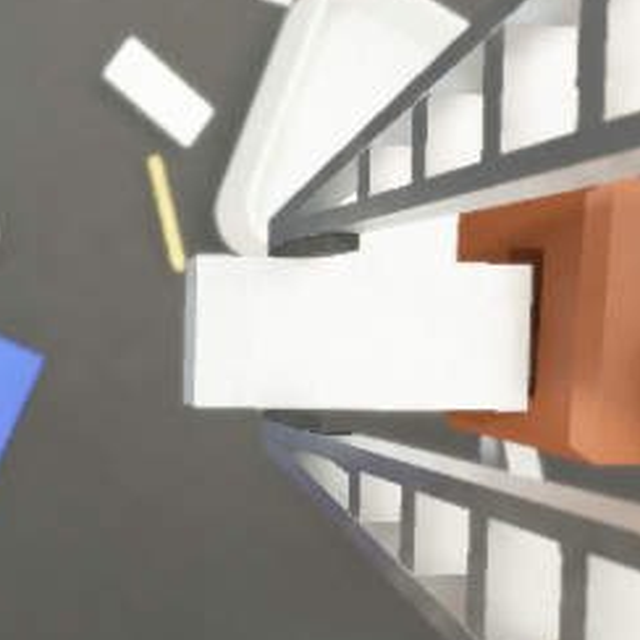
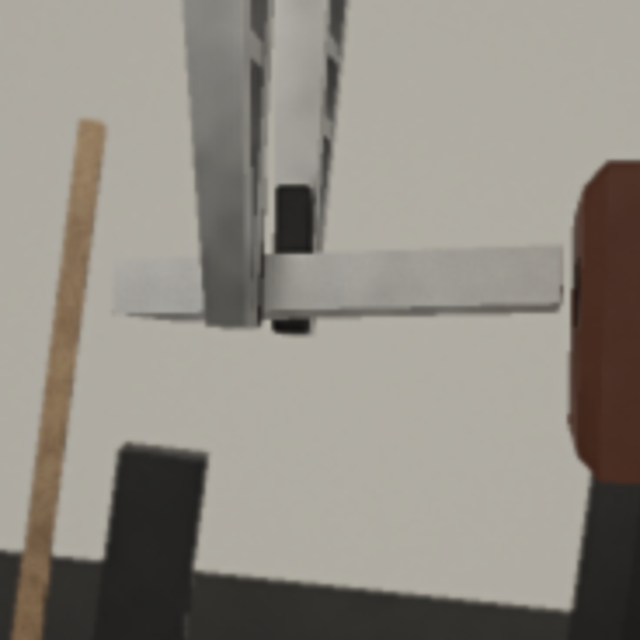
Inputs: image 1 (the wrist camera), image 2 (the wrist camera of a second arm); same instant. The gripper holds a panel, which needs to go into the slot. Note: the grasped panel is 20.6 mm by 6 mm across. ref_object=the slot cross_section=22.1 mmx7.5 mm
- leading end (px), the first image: (516, 337)
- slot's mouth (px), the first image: (521, 322)
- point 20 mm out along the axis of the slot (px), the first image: (396, 319)
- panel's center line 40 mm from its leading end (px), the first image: (251, 332)
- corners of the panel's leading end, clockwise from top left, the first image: (505, 268), (533, 265), (528, 410), (500, 406)
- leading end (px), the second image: (560, 281)
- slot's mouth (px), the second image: (575, 295)
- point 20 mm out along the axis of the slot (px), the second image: (402, 292)
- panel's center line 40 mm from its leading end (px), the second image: (217, 291)
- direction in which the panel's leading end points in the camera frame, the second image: [0.99, -0.02, -0.15]
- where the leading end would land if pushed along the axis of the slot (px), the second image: (576, 282)
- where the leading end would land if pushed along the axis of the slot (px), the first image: (527, 338)
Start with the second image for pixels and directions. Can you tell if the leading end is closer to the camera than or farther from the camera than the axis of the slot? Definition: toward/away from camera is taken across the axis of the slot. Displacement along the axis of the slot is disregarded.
closer
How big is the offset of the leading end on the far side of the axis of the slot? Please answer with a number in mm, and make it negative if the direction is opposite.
-2.2
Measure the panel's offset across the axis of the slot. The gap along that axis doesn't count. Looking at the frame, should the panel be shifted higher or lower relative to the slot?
Lower
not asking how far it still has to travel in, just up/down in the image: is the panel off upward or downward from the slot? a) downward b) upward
b
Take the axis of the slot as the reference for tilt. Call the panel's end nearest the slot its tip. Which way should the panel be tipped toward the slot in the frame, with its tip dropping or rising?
dropping
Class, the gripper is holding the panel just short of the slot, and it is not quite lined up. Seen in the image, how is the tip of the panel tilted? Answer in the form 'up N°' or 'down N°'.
up 3°
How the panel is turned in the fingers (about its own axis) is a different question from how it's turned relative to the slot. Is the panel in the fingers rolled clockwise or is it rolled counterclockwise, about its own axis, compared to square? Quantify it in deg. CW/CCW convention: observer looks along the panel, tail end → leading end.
0 deg
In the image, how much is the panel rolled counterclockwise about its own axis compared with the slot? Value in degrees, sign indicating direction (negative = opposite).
2
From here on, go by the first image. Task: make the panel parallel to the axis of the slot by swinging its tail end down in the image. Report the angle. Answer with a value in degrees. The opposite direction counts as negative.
0
